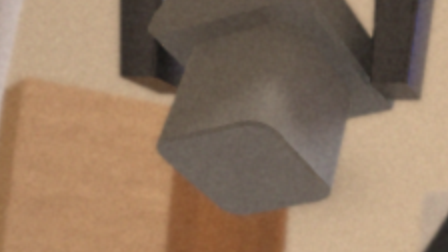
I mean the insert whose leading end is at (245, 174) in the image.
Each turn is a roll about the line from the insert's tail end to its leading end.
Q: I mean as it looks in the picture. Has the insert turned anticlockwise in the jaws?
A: yes
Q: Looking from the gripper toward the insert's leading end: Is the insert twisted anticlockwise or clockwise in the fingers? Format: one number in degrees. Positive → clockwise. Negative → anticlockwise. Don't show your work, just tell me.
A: 19
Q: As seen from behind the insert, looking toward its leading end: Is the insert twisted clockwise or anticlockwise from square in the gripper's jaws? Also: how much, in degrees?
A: clockwise, 19°
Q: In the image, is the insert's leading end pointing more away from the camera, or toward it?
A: toward
